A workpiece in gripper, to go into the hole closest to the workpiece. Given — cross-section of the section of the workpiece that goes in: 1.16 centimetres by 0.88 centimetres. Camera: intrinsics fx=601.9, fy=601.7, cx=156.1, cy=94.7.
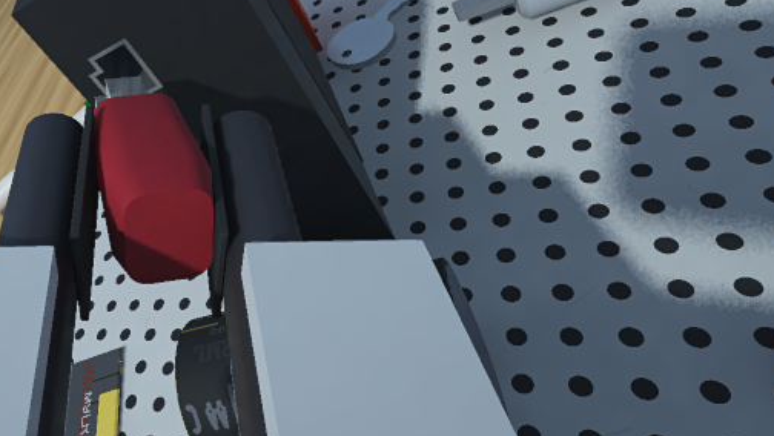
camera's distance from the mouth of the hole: 12.5 cm

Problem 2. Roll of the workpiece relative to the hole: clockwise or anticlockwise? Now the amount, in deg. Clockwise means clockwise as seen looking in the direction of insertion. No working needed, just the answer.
clockwise, 32 deg

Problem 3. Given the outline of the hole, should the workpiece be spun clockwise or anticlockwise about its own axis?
anticlockwise
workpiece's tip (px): (124, 105)

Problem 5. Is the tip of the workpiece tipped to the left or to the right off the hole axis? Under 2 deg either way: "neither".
left

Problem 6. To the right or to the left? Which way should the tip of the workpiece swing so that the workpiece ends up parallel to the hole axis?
right
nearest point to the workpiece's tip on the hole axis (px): (124, 106)
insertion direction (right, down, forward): [-0.02, -0.59, 0.81]
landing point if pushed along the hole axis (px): (125, 72)

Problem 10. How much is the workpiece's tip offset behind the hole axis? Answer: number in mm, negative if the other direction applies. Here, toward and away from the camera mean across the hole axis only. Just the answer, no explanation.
-0.3

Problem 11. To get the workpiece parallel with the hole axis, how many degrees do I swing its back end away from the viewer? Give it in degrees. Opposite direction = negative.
14

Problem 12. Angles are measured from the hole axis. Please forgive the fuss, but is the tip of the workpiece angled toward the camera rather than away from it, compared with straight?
No
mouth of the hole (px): (126, 73)
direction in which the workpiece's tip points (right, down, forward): [-0.18, -0.38, 0.91]
